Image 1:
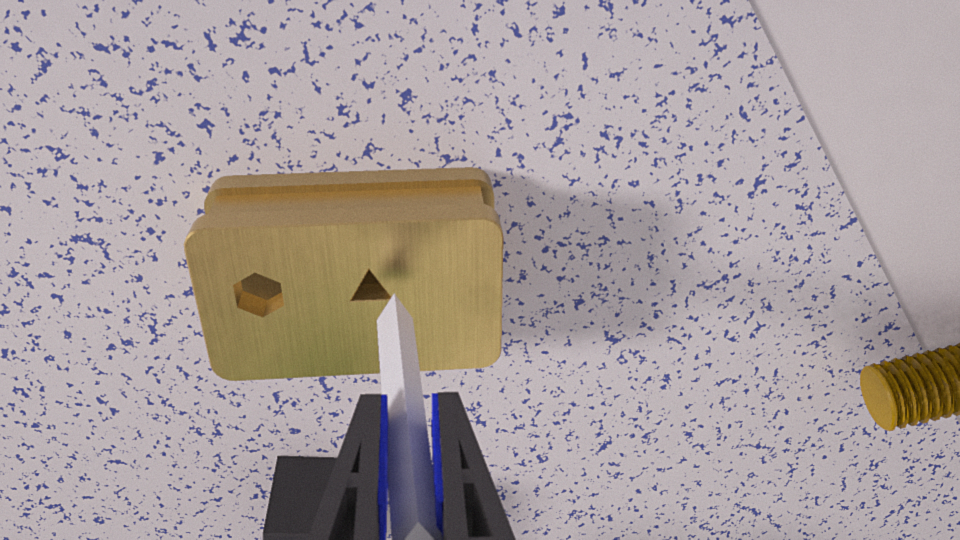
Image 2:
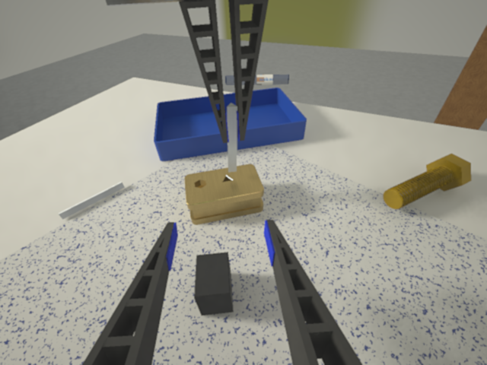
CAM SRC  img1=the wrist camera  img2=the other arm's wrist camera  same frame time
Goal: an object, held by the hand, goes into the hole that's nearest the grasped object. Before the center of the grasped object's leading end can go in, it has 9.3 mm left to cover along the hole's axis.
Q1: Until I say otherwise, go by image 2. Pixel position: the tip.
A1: (232, 170)
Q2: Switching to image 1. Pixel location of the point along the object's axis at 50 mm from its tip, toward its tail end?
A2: (411, 479)
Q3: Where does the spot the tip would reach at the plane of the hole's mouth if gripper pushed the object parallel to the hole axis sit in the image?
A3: (395, 288)
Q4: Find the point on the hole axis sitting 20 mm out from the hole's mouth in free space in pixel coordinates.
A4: (367, 342)
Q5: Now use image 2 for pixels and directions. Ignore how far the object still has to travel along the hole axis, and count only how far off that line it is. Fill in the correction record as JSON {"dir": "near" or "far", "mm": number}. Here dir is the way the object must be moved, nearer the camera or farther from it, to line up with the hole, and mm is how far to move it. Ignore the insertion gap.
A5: {"dir": "near", "mm": 1.0}
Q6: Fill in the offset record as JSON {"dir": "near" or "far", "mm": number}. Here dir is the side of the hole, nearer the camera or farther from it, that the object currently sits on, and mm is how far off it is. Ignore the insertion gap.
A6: {"dir": "far", "mm": 1.0}
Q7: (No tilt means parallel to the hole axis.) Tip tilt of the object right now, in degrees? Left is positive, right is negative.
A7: +3.7°
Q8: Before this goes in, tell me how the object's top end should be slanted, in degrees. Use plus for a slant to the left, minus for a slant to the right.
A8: +3.7°
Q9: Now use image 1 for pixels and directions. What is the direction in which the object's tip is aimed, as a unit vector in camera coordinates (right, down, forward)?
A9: [-0.15, -0.51, 0.85]
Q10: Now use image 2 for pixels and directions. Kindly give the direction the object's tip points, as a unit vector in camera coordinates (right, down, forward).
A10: [-0.03, 0.75, 0.67]
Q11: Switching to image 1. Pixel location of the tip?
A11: (394, 310)
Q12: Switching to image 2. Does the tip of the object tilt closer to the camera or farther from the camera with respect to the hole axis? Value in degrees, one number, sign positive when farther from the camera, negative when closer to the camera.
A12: -0.4
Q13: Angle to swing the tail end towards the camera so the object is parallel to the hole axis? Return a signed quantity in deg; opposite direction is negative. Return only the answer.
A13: 0.4
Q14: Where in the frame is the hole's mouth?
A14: (226, 179)
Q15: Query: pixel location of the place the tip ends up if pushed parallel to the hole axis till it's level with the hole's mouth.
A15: (232, 177)
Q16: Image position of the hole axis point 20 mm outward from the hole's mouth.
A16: (225, 162)
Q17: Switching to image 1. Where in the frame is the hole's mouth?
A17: (370, 290)
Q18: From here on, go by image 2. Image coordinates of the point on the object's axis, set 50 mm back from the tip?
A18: (231, 120)
